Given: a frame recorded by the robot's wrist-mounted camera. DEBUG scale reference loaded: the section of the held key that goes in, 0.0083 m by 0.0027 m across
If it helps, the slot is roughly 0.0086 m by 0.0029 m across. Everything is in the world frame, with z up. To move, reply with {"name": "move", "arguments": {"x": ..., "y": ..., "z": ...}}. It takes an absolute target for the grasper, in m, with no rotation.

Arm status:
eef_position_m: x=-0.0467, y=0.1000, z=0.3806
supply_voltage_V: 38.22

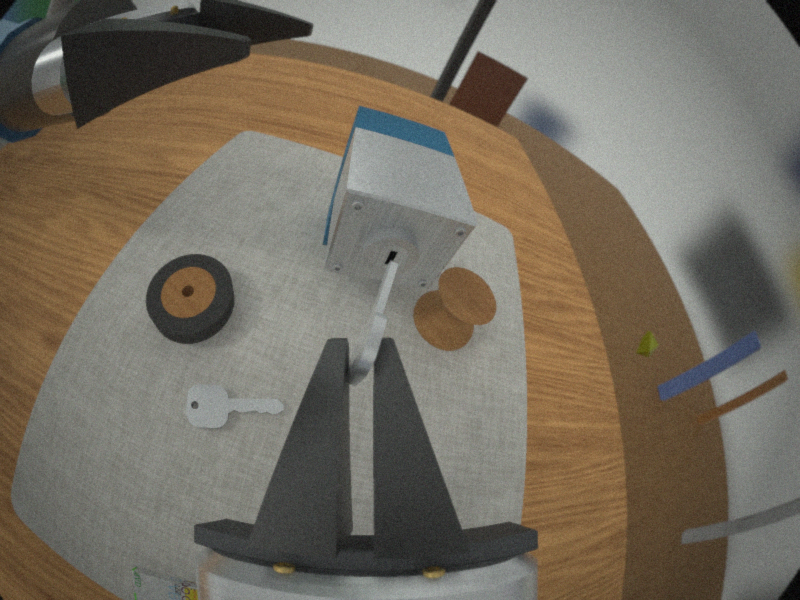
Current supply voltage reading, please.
38.22 V

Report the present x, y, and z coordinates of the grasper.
x=-0.0467, y=0.1000, z=0.3806
